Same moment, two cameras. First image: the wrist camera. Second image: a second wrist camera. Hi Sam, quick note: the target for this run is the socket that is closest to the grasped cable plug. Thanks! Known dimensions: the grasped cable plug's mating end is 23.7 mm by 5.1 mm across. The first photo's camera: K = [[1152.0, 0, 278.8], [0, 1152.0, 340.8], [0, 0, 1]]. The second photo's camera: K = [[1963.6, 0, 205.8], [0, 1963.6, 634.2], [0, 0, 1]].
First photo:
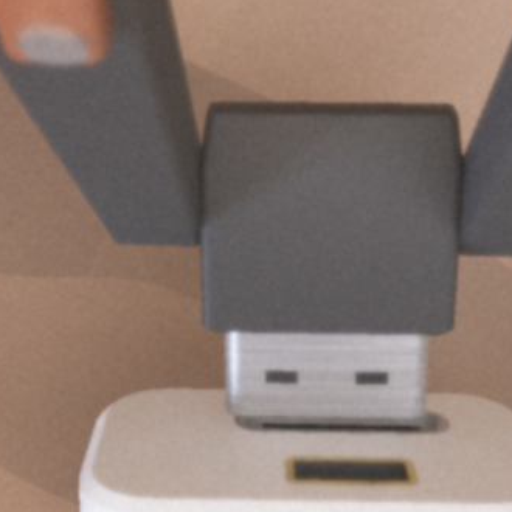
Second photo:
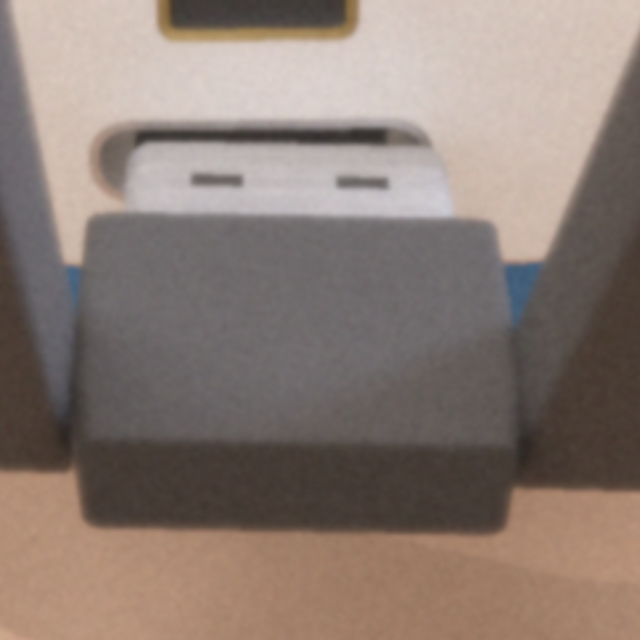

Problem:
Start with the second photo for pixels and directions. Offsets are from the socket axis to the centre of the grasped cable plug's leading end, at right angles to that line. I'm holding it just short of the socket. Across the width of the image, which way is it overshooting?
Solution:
To the right.
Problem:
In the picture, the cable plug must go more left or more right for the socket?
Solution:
More left
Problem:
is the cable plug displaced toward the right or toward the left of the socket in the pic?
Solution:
toward the right
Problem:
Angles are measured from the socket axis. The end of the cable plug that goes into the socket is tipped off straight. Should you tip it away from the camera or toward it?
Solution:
toward
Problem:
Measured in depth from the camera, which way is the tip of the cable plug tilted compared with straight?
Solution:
Away from the camera
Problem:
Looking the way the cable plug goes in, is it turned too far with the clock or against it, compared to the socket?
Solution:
With it
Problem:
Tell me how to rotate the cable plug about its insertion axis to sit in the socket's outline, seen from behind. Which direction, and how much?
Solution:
Counterclockwise, 3 degrees
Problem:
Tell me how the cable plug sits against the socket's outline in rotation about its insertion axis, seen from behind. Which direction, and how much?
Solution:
Clockwise, 3 degrees
